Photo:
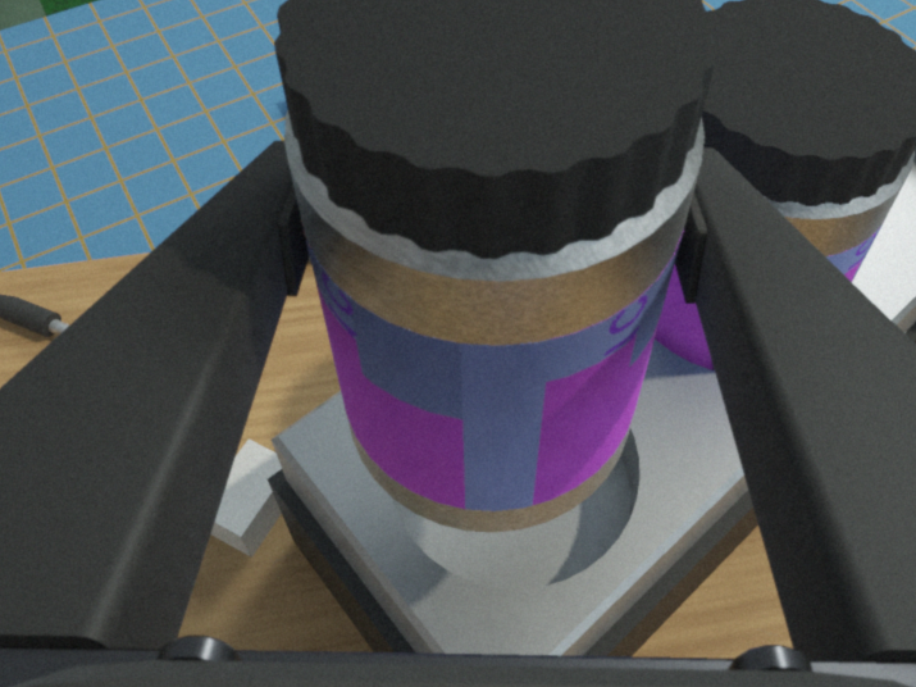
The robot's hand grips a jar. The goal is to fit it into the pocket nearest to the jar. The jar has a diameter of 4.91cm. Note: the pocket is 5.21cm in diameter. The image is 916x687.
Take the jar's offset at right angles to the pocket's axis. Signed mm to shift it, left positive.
-5.0 mm
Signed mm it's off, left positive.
5.0 mm
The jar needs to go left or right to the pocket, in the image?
Right
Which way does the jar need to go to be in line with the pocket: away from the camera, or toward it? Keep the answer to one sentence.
It needs to go away from the camera.
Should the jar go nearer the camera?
No
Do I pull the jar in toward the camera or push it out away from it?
Push it out away from the camera, 4.8 mm.
